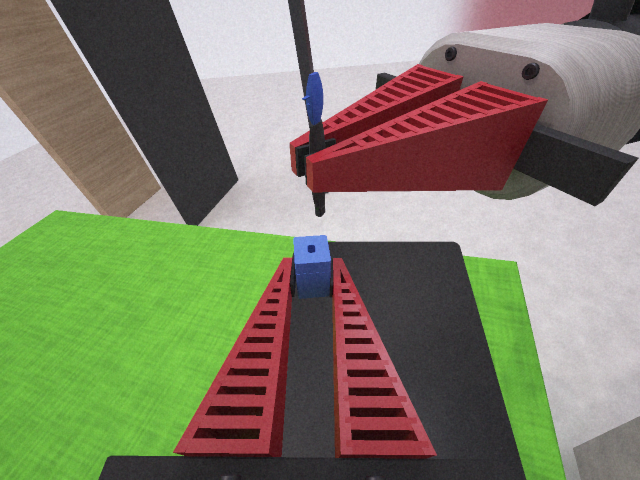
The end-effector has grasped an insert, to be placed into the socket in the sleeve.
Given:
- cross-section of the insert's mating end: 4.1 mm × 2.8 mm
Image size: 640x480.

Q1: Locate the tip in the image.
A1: [320, 213]
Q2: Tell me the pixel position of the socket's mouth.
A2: [311, 248]
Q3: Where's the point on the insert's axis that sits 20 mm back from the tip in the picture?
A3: [318, 168]
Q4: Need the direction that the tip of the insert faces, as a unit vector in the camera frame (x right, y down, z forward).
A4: [0.04, 0.71, 0.71]
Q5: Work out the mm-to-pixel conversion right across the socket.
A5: 2.4
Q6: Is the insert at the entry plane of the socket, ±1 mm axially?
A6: No
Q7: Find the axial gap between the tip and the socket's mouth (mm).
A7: 16.8
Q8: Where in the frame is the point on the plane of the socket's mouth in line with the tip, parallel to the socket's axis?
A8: [320, 244]
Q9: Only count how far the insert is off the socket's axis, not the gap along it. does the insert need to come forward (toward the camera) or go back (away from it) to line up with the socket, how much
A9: forward, 2.3 mm
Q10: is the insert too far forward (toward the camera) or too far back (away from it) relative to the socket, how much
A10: too far back, 2.3 mm
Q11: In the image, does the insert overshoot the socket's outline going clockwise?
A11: Yes.
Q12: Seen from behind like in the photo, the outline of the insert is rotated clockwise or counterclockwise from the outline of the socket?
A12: clockwise
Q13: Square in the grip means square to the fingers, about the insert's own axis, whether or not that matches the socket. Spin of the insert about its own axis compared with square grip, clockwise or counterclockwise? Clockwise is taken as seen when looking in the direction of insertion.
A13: Counterclockwise
